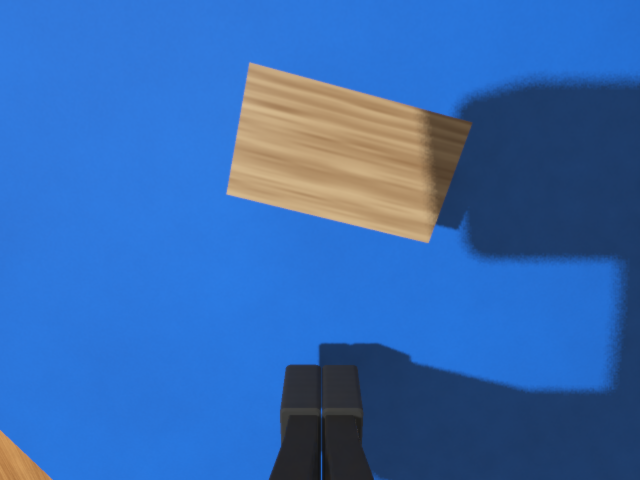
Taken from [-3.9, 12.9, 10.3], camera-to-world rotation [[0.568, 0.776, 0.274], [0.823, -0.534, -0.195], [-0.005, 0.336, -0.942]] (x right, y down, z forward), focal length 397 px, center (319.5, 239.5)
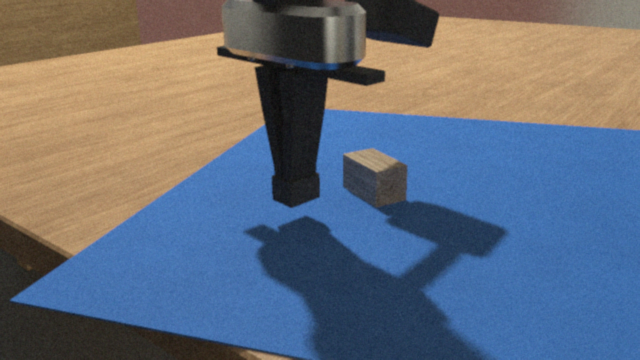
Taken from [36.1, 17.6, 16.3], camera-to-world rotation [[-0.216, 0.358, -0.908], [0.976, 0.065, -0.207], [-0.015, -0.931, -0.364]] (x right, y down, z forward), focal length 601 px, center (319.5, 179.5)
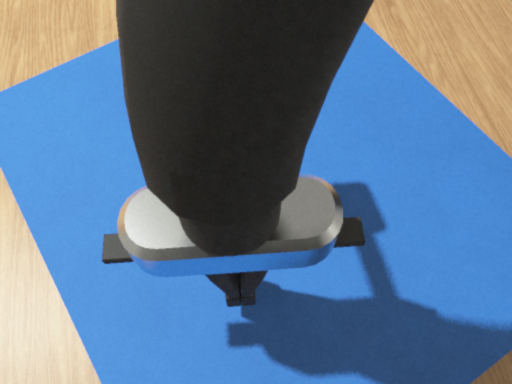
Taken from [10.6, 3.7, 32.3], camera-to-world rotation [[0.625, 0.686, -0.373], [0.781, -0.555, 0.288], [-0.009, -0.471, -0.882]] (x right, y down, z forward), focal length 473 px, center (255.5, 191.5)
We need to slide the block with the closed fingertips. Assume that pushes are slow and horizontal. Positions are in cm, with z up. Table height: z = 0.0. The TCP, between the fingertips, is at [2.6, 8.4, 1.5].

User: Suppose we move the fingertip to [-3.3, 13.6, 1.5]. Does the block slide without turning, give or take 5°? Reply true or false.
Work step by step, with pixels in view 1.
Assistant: The push goes from [321, 400] to [368, 102].
In view 1, it goes mostly up.
The center of mass is at [342, 151].
The push's line passes right of the center of mass.
Pushing up, right of the center of mass, turns it counterclockwise.
Answer: false
